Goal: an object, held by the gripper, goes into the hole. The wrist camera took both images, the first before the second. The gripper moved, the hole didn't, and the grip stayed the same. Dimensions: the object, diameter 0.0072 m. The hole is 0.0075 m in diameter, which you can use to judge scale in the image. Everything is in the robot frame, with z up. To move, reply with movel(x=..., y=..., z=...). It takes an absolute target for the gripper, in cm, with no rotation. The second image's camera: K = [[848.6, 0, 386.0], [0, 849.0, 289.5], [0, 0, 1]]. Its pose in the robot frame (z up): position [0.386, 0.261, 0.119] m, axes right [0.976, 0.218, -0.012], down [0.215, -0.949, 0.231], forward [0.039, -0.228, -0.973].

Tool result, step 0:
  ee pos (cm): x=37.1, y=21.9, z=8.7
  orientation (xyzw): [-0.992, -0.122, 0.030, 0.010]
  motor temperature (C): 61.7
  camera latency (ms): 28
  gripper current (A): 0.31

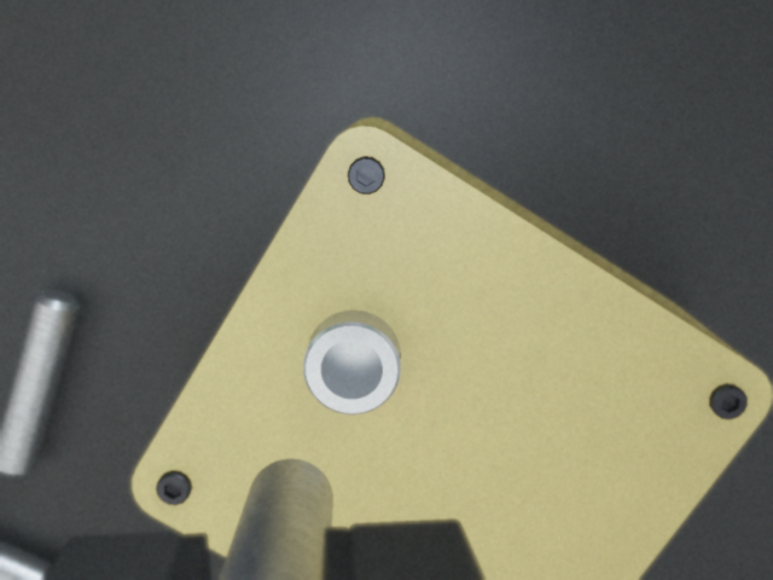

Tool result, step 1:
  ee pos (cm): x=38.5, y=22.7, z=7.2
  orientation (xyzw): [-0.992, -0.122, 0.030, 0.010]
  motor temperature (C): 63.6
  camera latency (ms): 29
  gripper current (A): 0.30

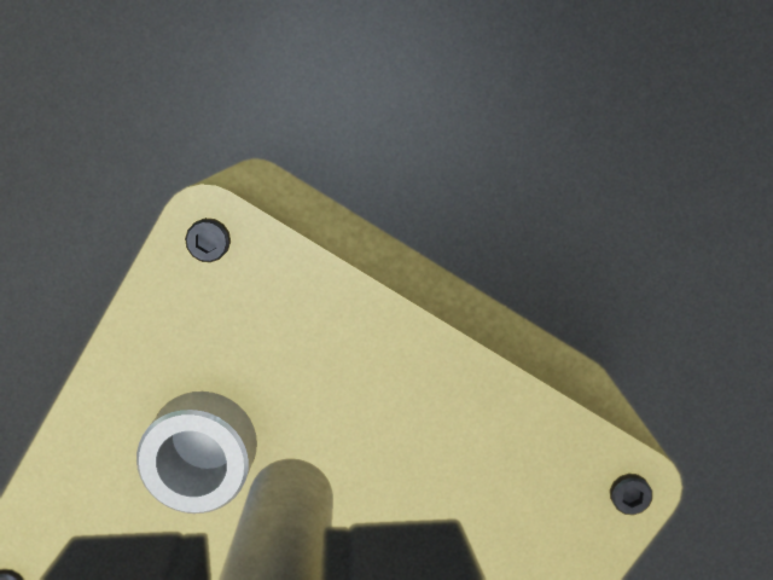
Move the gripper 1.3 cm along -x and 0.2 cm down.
movel(x=37.2, y=22.7, z=7.0)
